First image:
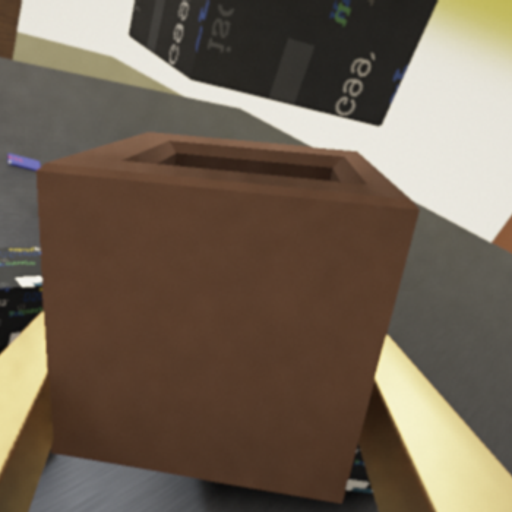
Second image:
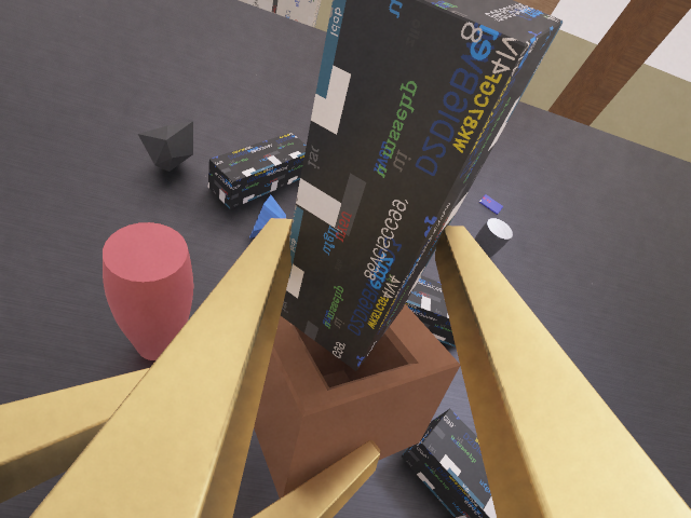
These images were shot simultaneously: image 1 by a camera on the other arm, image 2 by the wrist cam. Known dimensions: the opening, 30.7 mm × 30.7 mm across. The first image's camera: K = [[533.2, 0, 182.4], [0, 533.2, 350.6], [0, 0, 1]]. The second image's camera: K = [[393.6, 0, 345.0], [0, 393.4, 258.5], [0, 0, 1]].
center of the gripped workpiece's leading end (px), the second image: (342, 311)
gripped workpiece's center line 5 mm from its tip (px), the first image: (257, 42)
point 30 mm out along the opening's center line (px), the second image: (371, 265)
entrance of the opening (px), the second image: (349, 337)
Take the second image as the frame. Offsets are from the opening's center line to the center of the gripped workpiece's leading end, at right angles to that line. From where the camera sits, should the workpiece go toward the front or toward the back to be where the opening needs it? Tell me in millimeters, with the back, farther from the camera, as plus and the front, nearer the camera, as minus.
+2 mm
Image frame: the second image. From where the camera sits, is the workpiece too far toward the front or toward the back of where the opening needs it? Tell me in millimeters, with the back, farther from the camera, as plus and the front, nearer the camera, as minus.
-2 mm
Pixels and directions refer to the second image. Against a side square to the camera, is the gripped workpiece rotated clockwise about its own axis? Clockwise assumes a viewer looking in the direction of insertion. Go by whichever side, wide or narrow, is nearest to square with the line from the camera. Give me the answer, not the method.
yes
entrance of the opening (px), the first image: (249, 158)
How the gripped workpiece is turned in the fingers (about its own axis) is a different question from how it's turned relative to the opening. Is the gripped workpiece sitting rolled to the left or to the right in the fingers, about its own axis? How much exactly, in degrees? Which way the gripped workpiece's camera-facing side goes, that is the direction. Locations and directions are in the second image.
31° left
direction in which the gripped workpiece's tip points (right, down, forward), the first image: [-0.26, 0.80, 0.55]
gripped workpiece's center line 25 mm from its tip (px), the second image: (362, 258)
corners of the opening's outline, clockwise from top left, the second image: (291, 315), (364, 302), (410, 359), (330, 383)
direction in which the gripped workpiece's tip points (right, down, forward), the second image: [-0.23, 0.68, 0.70]
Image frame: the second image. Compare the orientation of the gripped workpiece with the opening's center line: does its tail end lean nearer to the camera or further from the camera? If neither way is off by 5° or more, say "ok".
nearer
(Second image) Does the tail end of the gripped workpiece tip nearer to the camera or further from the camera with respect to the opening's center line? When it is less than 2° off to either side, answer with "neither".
nearer
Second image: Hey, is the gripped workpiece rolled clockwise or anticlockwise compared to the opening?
anticlockwise
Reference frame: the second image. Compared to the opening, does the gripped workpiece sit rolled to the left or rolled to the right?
right
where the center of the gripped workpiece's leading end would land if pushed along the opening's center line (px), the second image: (334, 337)
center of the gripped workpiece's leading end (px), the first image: (246, 79)
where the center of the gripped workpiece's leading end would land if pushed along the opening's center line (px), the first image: (237, 161)
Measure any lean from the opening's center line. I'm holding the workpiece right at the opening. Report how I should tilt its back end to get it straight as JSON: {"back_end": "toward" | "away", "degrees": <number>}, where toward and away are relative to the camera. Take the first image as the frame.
{"back_end": "away", "degrees": 6}
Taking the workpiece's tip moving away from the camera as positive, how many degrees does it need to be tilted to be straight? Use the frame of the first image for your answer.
-6°
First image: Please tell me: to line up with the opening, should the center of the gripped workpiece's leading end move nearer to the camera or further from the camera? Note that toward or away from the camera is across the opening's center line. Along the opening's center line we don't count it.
further
